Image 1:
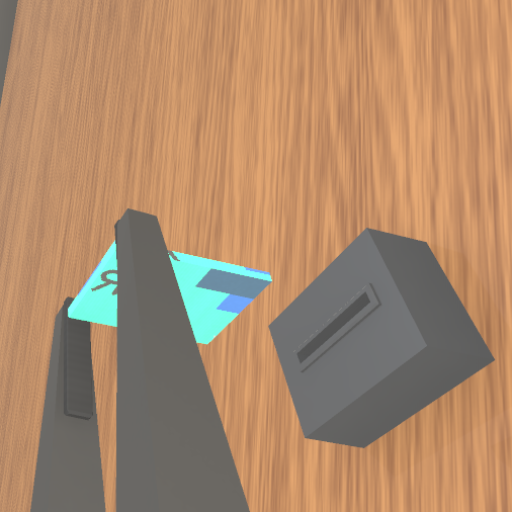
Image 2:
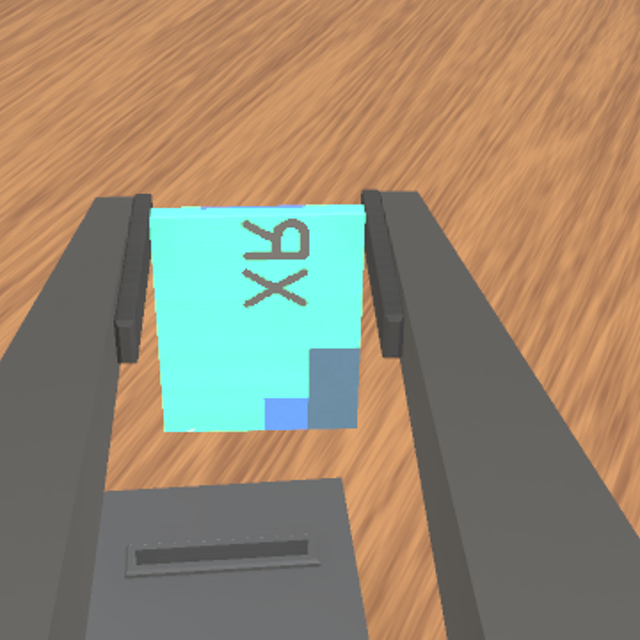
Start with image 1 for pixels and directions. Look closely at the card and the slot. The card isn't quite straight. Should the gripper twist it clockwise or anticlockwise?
anticlockwise

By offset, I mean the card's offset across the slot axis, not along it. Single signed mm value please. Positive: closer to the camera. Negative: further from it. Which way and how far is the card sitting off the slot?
7
